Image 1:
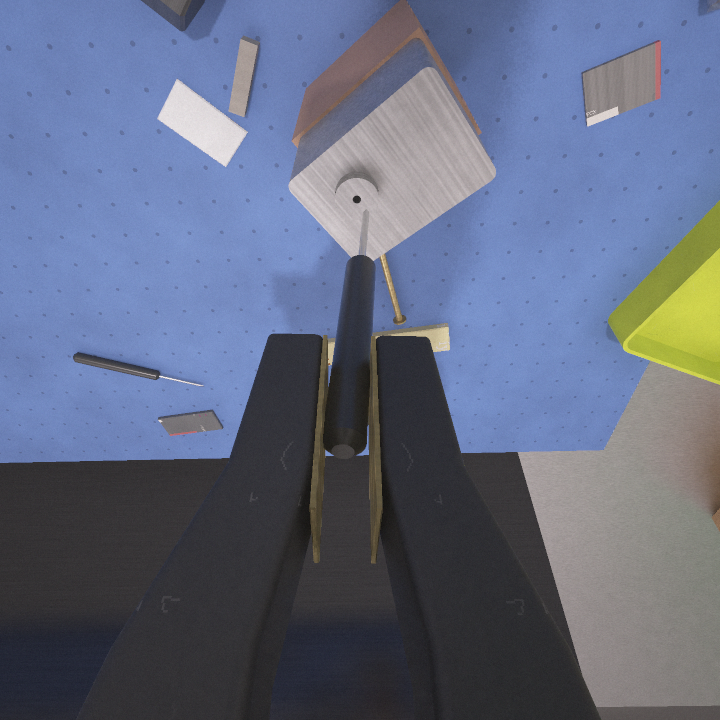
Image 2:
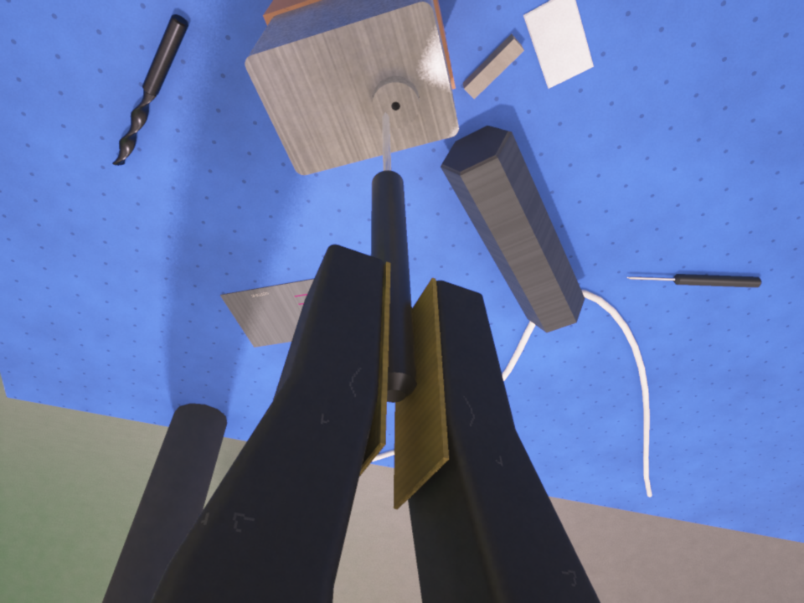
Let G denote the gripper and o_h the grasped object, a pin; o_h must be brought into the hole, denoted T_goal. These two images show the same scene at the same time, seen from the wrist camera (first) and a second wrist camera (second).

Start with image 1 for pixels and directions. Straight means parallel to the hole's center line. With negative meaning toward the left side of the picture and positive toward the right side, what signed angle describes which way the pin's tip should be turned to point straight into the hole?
-3°

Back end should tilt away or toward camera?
away

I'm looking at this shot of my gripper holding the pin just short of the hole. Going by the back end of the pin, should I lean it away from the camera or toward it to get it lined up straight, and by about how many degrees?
Away from the camera, 2°

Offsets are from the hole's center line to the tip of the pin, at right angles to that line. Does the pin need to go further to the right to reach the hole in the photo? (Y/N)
N

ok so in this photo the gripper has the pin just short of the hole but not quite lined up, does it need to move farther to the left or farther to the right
farther to the left
